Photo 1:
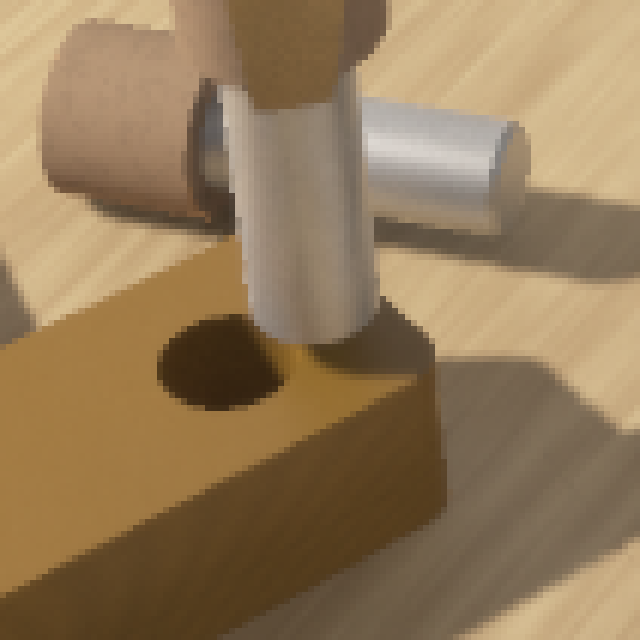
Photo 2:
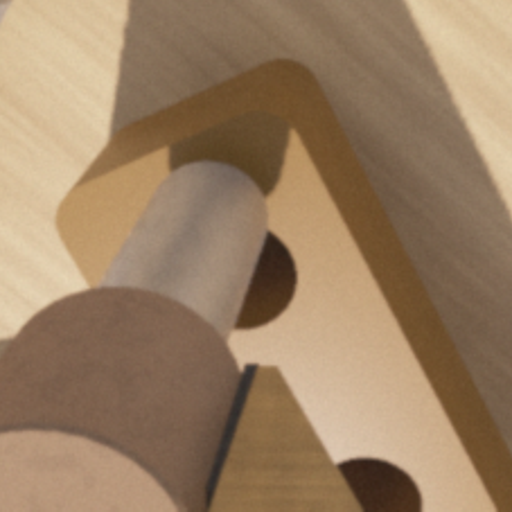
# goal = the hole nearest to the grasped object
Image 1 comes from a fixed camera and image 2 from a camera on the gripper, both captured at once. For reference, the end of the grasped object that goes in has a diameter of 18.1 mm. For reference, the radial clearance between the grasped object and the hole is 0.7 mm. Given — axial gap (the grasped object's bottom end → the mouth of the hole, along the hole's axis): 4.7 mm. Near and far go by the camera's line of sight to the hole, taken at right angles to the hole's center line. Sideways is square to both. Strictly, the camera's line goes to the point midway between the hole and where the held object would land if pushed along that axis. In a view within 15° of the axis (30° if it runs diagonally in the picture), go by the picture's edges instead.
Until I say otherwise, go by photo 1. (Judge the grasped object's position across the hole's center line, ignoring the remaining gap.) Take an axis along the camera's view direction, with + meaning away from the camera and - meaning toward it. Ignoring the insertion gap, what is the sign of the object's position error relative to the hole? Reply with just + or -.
+
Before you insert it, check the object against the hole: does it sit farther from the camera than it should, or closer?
Farther
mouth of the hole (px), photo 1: (227, 361)
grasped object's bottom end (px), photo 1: (316, 307)
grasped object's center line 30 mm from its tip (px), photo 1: (295, 135)
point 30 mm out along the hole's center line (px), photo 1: (203, 190)
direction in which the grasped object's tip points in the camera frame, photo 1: [0.06, 0.81, 0.58]
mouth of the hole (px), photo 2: (237, 276)
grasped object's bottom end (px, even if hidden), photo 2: (211, 213)
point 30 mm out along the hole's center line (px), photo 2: (196, 385)
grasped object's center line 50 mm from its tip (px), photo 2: (117, 409)
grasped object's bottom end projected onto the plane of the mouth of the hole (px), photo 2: (217, 200)
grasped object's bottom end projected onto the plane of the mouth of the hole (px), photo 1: (319, 333)
